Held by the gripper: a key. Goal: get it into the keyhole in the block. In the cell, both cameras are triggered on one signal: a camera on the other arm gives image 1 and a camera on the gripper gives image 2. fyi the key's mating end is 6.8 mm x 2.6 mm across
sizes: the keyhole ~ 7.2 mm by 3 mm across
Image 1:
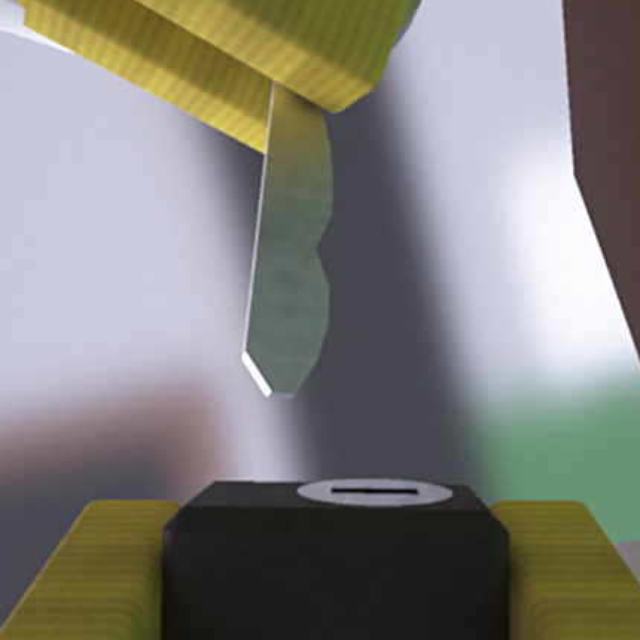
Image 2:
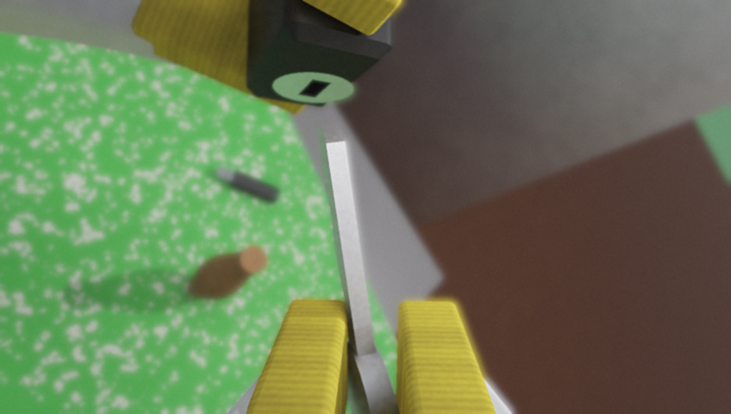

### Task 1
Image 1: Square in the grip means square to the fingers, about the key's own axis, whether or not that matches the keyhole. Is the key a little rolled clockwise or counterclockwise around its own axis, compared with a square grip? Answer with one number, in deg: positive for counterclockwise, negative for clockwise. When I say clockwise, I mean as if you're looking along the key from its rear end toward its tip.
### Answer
-16
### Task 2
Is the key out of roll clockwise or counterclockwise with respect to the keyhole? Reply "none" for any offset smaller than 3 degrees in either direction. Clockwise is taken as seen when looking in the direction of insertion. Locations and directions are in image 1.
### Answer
Counterclockwise
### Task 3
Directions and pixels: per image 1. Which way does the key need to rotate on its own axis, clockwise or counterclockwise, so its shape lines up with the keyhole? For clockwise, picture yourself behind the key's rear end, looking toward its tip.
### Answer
Clockwise
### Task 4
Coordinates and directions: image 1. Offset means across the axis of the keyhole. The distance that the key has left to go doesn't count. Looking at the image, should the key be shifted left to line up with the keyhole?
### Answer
No
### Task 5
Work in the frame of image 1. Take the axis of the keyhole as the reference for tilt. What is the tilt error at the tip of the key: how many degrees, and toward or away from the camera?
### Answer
11° toward the camera
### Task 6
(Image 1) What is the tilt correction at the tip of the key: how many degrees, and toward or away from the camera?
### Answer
11° away from the camera
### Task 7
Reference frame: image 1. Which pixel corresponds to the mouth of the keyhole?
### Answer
x=374, y=491
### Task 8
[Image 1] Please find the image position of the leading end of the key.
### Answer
x=280, y=395
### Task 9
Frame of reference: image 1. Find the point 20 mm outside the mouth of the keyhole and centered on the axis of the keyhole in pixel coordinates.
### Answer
x=376, y=251
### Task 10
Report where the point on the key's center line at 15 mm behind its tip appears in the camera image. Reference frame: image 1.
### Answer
x=297, y=225
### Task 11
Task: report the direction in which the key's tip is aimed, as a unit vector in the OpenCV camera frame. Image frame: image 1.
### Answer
[-0.08, 0.97, -0.22]
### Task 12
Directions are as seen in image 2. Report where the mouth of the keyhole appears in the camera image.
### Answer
x=314, y=88
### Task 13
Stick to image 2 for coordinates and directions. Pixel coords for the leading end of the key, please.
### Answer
x=328, y=124
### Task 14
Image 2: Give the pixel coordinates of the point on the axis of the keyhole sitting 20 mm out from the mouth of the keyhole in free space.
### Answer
x=312, y=214
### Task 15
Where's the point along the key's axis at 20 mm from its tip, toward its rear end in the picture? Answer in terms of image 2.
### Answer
x=349, y=264
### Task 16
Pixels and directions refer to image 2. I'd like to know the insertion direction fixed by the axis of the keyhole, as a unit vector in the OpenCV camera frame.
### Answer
[0.00, -1.00, 0.09]
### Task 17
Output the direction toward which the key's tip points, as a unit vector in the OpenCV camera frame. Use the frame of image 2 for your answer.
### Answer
[-0.14, -0.99, -0.06]
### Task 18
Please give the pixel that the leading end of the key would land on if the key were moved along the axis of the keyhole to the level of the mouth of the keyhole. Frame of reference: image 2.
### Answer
x=329, y=69
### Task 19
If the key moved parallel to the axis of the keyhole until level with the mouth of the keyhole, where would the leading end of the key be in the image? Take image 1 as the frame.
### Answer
x=279, y=491
